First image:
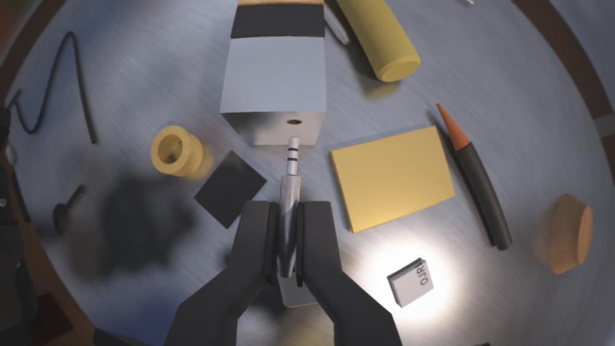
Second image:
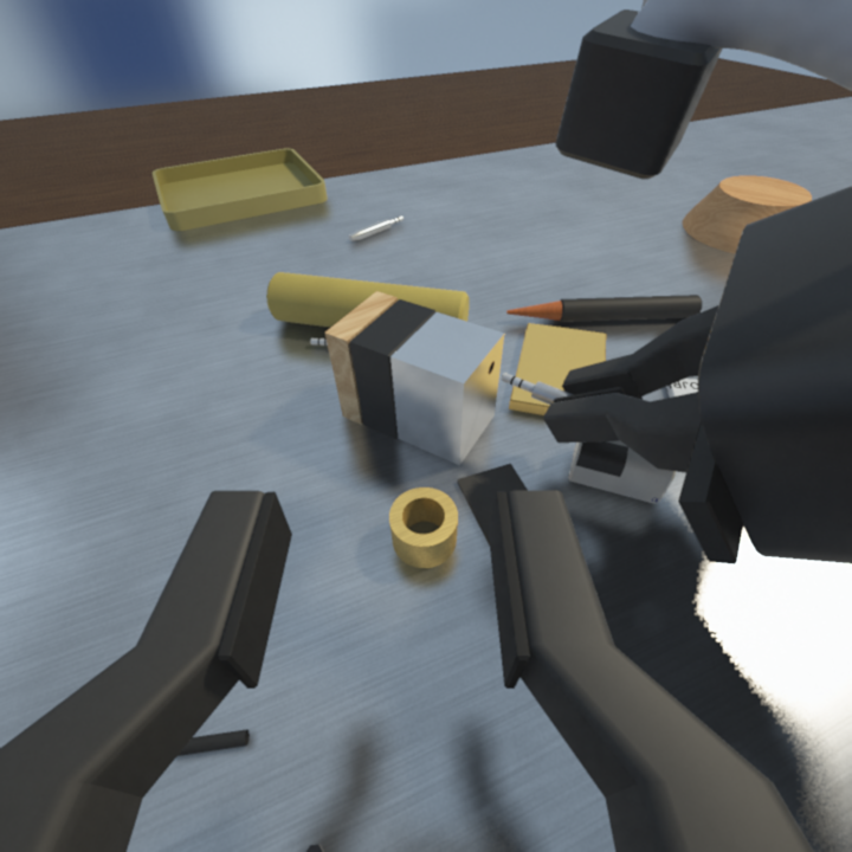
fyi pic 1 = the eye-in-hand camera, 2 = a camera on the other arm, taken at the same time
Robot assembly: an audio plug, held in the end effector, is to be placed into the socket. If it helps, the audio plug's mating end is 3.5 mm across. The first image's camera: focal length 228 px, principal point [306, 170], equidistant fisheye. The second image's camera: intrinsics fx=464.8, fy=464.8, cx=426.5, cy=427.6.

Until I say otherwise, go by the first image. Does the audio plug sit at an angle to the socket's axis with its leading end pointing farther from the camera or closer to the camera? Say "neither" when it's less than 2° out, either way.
neither

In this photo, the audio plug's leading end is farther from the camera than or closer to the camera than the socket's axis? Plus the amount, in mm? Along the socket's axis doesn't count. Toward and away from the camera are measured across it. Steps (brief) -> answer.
The first image: leading end at [294, 137], socket at [294, 122]
The second image: leading end at [502, 376], socket at [491, 367]
Let g be the gap along the axis, d the offset away from the first image's camera, and s the offset to the right in the first image
s ≈ -0.1 mm
In the first image it looks 5.5 mm out along the axis: 0.95 g + 0.33 d = 5.5
In the second image it looks 1.7 mm across the axis (down is positive): 0.76 d - 0.65 s = 1.7
Solving: g = 5.0 mm, d = 2.2 mm
=> 2.2 mm farther

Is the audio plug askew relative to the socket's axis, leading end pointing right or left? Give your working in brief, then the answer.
Leading end at [294, 137]
30 mm back along its center line: [288, 222]
If it were straight, that would be at [293, 222]
The difference has a component of 5.6 px left
At about 2.9 px/mm, that's 5.6 / 2.9 = 1.9 mm
Its rear end leans asin(1.9 / 30) = 4° that way, so its leading end points right
=> right
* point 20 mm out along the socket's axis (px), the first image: [294, 178]
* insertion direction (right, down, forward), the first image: [0.00, -0.99, 0.12]
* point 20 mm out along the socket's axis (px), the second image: [539, 384]
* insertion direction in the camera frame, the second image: [-0.86, -0.36, 0.36]
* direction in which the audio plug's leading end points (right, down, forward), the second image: [-0.83, -0.40, 0.40]
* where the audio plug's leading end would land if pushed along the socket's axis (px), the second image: [490, 372]
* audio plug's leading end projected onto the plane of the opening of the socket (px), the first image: [294, 124]

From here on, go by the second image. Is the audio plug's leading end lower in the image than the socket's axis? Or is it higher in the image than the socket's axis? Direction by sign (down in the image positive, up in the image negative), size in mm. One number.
1.7

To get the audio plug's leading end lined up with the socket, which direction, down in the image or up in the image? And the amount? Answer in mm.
1.7 mm up

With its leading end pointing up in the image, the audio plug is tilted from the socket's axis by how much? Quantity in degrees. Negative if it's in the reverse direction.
2

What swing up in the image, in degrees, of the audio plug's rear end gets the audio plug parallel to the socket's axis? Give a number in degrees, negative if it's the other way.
2
